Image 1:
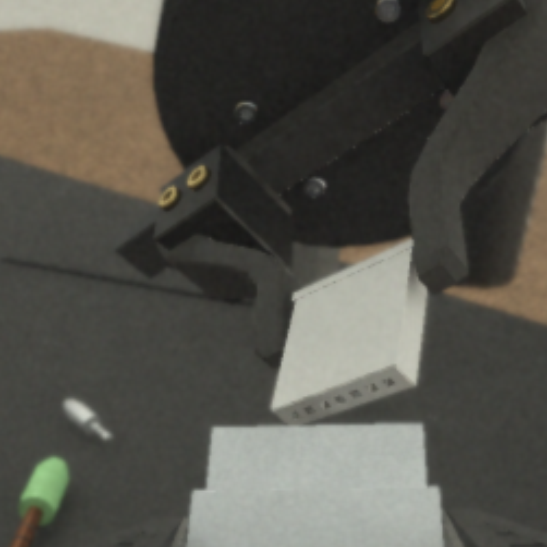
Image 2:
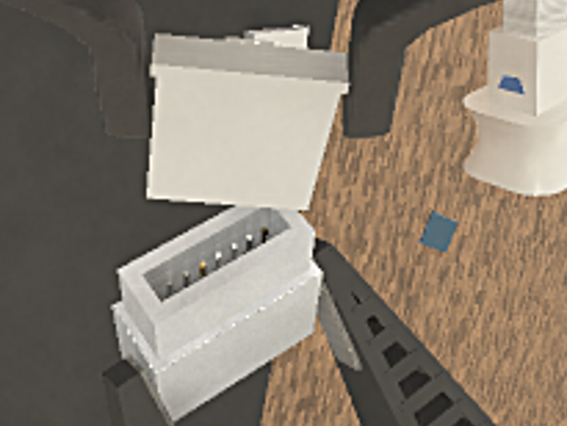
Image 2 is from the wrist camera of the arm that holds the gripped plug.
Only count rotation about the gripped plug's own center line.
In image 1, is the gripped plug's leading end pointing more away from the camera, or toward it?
Toward
